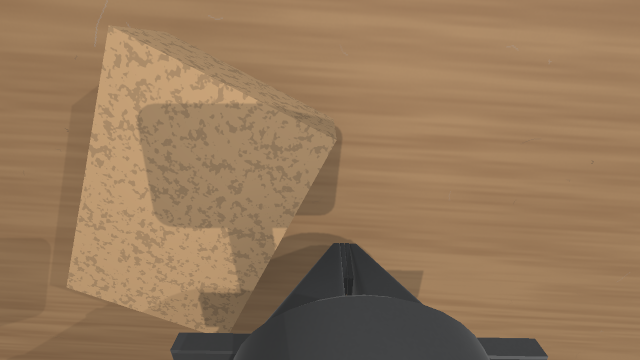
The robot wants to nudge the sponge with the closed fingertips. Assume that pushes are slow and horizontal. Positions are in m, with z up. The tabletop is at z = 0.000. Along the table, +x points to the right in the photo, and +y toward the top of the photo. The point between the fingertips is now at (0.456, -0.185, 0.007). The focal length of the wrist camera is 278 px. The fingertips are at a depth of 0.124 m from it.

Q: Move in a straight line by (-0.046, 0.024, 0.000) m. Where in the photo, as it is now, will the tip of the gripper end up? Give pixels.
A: (232, 203)

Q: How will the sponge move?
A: It slides along with almost no turn.
